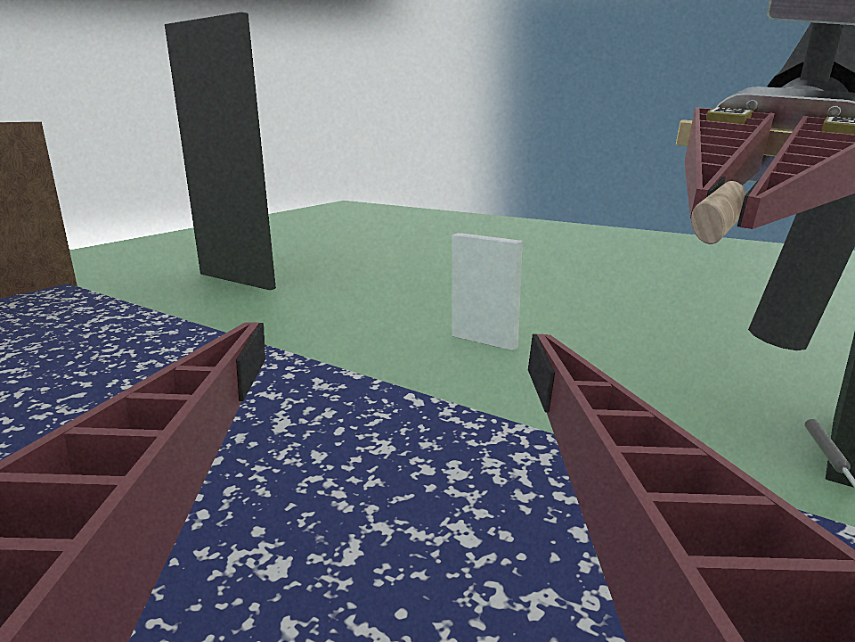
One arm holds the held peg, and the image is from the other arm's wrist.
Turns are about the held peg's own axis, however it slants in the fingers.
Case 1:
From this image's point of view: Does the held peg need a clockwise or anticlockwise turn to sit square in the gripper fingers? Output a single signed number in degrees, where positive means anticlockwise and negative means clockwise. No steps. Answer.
-27.1
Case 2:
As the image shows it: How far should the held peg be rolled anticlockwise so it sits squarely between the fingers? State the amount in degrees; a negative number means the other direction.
-27.1
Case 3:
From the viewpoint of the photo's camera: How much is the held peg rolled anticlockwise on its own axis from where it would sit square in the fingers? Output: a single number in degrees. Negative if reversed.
27.1
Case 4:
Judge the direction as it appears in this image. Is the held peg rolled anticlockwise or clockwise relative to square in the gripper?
anticlockwise
